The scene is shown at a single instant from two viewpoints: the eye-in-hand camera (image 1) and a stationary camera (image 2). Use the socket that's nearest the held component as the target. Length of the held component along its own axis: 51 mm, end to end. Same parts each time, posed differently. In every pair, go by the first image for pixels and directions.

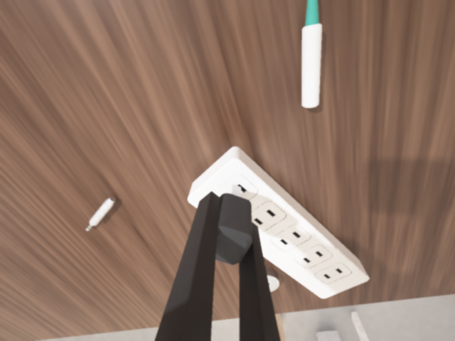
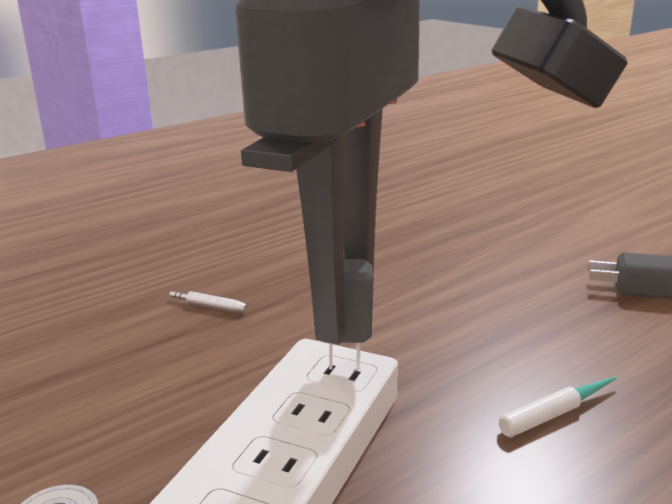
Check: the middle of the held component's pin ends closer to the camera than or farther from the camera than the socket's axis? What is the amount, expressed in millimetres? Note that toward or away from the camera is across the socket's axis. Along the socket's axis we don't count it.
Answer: Closer, 1.7 mm
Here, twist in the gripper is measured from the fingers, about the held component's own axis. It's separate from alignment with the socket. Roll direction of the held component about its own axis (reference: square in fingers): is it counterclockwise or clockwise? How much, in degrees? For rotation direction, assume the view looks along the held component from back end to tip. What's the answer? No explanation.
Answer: Counterclockwise, 24.6 degrees
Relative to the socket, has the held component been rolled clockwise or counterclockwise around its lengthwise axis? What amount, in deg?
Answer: Counterclockwise, 24.7 degrees
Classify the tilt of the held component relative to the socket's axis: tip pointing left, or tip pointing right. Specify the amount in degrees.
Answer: Right, 2.5 degrees
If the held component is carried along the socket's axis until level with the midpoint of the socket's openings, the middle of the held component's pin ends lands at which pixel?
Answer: [233, 191]
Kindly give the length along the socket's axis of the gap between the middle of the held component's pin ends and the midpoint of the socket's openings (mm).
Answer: 2.1 mm

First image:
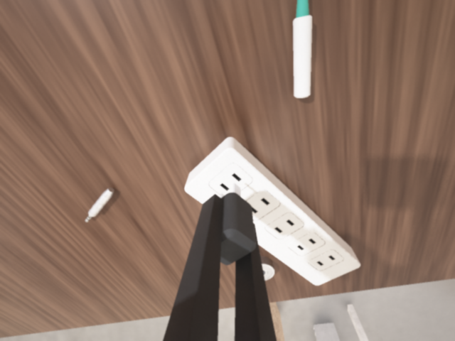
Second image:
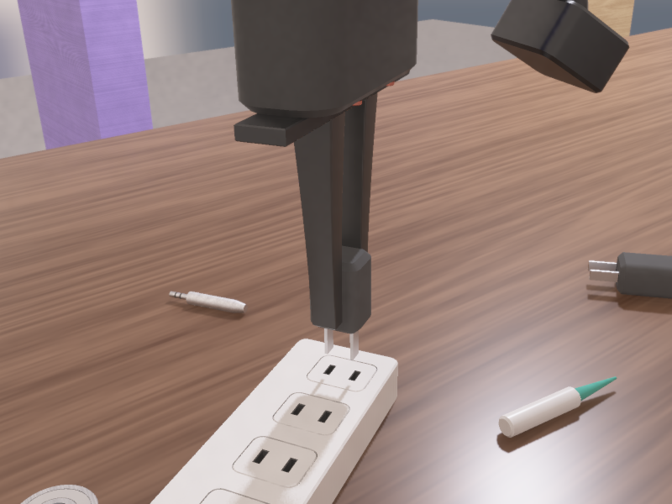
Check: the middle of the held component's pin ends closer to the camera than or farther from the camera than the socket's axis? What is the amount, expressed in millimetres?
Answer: 0.0 mm
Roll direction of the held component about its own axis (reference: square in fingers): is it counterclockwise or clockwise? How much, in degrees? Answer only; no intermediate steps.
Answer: 0.0 degrees
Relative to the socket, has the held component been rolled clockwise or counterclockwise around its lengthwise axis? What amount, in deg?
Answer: 0.0 degrees
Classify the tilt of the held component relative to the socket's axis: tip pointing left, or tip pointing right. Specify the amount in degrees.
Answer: 0.0 degrees
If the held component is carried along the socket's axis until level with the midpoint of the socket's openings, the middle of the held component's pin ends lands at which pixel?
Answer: [230, 182]
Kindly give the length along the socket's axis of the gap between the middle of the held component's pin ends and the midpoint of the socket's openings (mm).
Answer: 10.3 mm
